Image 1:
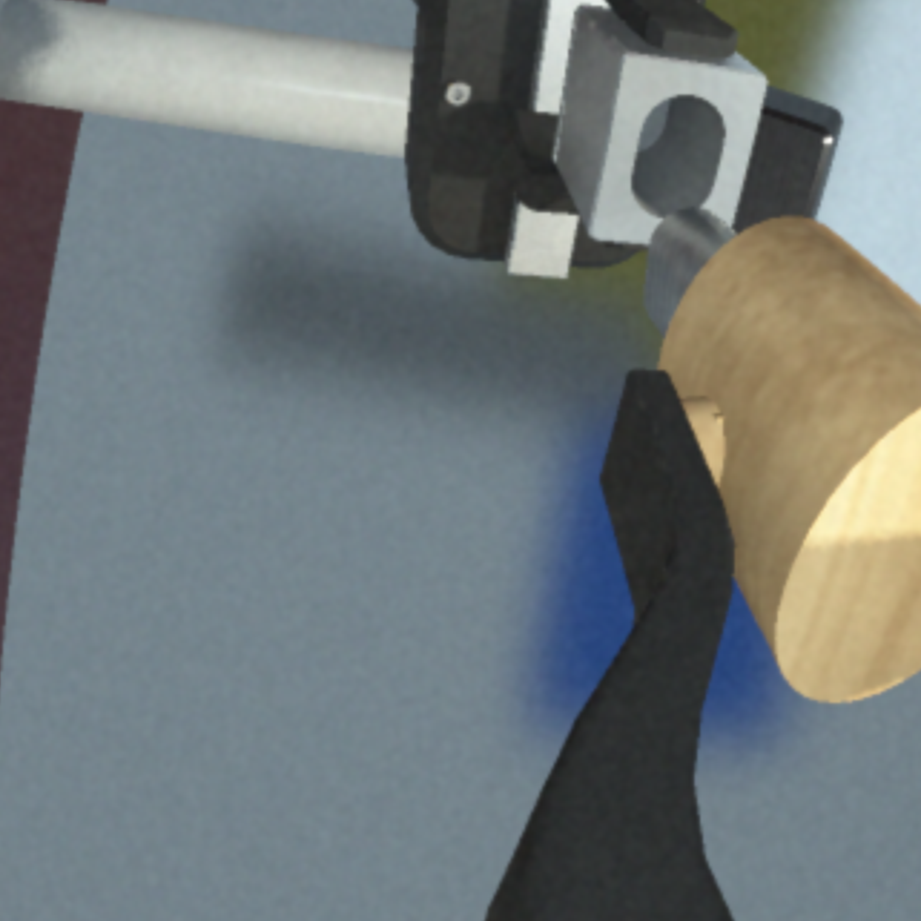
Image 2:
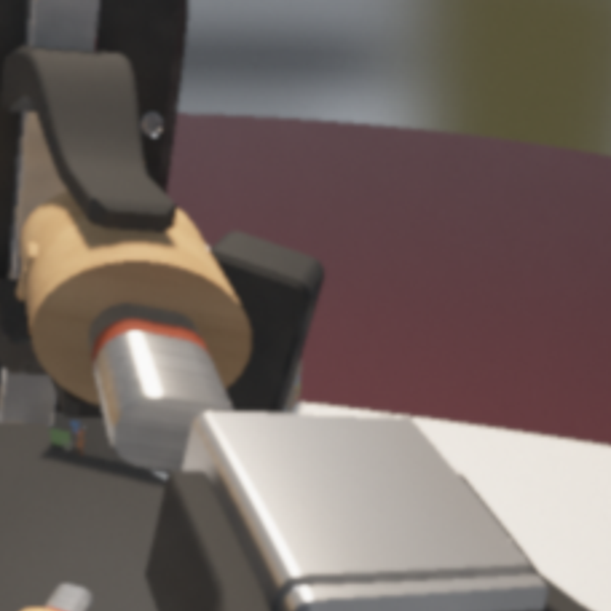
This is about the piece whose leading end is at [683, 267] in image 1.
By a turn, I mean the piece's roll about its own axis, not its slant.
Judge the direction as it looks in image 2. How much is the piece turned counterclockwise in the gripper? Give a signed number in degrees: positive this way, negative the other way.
-6

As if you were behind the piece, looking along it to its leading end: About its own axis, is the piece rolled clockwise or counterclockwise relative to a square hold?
counterclockwise

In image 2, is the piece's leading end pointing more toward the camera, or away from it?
toward
